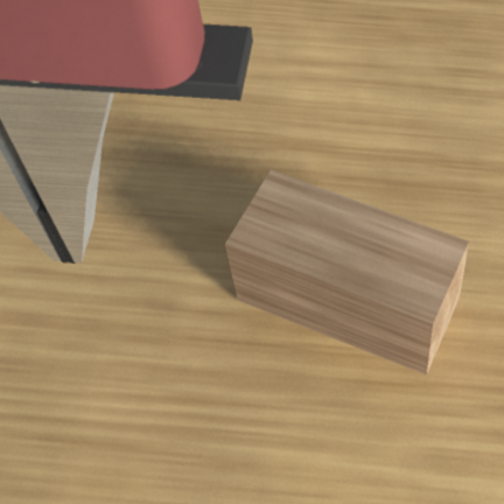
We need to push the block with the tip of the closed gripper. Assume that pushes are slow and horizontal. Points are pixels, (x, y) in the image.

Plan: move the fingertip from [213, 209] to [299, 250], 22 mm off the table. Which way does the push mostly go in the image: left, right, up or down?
right

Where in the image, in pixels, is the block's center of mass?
[348, 272]

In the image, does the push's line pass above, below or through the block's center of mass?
Through it

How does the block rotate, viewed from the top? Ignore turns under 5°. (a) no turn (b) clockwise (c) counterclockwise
a
